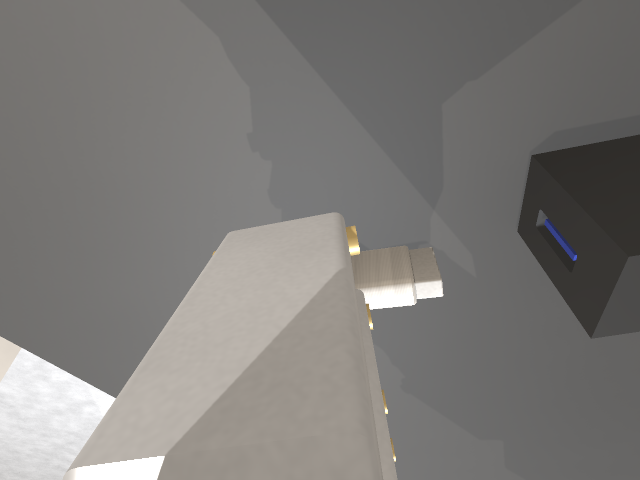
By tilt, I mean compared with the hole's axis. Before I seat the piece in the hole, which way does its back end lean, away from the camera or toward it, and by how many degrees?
Away from the camera, by 6 degrees.
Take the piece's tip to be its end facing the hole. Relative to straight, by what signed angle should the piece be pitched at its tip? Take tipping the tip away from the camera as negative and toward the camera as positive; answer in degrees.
-6°
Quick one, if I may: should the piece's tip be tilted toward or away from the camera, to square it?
Away
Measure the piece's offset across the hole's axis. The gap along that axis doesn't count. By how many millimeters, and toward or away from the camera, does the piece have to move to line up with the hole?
7.1 mm toward the camera.
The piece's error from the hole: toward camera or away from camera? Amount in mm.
Away from camera, 7.1 mm.
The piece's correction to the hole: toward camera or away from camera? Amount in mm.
Toward camera, 7.1 mm.
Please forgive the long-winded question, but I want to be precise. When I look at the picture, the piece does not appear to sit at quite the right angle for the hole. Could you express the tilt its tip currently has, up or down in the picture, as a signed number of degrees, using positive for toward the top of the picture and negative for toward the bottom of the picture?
-3°
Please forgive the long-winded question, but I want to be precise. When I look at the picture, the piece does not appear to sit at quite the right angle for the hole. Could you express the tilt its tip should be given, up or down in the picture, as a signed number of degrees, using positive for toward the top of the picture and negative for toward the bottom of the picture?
+3°
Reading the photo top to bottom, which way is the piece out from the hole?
Toward the bottom
